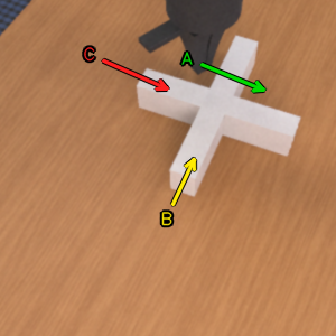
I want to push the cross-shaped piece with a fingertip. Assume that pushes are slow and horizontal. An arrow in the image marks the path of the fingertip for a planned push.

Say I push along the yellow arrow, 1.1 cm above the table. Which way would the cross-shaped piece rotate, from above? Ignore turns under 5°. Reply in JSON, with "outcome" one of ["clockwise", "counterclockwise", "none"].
{"outcome": "none"}
